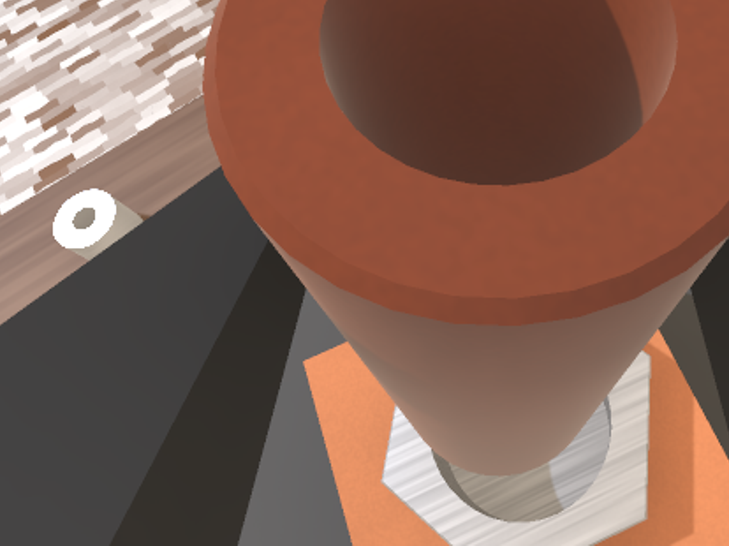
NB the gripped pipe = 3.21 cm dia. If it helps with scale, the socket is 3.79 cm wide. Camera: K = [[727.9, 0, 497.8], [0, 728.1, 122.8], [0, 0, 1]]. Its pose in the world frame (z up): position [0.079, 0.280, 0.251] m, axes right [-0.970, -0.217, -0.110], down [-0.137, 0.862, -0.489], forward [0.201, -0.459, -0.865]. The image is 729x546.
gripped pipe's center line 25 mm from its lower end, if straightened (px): (477, 330)

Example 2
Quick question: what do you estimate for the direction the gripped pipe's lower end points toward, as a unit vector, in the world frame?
[0.11, 0.03, -0.99]

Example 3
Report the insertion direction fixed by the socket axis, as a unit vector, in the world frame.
[0.00, 0.00, -1.00]

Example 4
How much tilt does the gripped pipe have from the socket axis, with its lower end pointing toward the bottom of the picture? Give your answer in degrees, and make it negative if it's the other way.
0

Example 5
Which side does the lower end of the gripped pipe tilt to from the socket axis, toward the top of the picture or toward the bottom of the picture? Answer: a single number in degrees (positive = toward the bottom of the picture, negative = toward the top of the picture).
0
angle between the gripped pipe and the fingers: 60°

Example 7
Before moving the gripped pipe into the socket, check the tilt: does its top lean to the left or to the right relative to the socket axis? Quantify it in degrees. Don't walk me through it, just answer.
right, 6°

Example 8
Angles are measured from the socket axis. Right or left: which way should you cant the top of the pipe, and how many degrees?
Left, 6 degrees

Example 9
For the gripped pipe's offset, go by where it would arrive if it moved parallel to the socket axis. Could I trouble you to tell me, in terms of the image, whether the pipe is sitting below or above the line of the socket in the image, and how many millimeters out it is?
Above, 2.9 mm

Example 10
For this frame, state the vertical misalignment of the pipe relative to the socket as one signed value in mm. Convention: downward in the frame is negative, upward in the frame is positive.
+2.9 mm

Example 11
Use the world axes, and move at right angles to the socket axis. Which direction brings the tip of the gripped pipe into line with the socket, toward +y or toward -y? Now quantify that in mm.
+y, 2.8 mm

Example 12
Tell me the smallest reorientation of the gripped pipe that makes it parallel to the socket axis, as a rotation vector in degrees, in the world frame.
[-2, 6, 0]
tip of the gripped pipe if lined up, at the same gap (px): (498, 385)
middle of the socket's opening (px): (518, 417)
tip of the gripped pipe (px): (498, 367)
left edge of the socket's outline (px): (428, 419)
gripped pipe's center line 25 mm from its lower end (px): (498, 329)
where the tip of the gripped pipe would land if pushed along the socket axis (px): (517, 402)
